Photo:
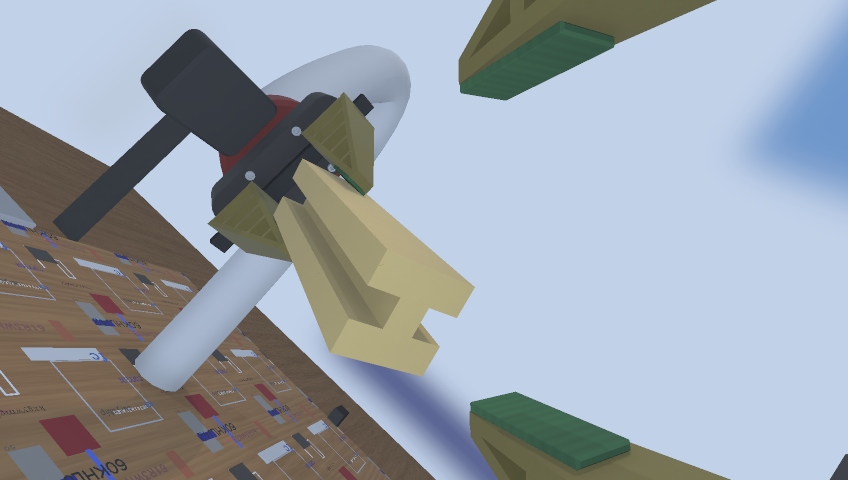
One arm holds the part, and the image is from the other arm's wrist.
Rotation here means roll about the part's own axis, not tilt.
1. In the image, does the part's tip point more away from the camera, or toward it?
toward
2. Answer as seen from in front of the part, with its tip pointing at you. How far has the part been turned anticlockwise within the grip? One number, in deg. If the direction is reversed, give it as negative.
18
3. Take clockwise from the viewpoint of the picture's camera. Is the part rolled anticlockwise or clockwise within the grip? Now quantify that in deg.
anticlockwise, 18°
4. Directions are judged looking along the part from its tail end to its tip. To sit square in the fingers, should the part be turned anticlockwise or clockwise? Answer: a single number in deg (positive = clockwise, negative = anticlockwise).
-18
